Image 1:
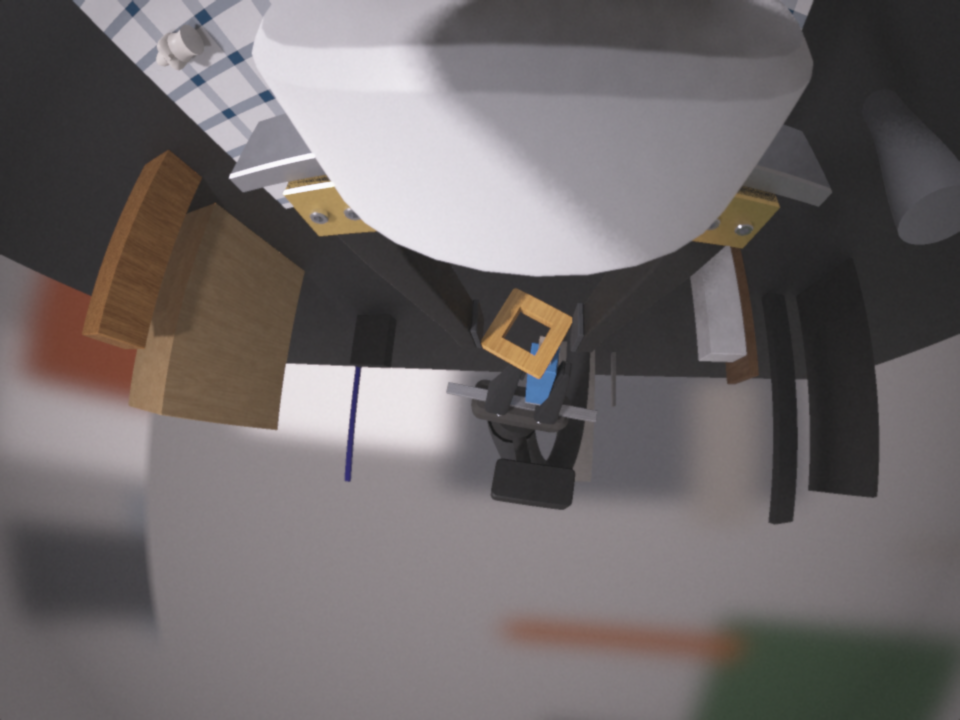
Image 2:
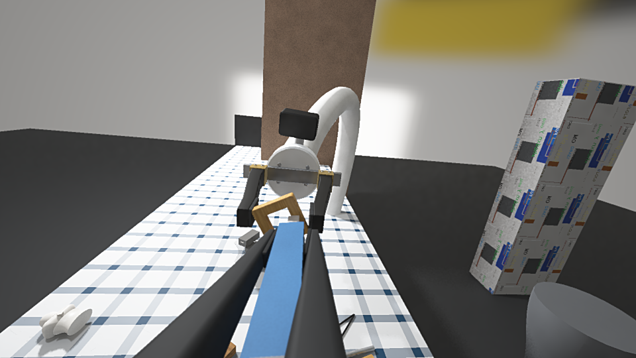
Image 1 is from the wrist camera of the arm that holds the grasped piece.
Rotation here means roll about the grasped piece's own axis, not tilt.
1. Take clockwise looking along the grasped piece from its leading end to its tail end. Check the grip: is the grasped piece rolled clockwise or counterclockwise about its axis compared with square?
counterclockwise

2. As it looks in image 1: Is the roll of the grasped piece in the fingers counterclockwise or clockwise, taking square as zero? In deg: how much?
clockwise, 28 degrees

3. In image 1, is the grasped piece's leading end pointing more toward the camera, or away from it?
away
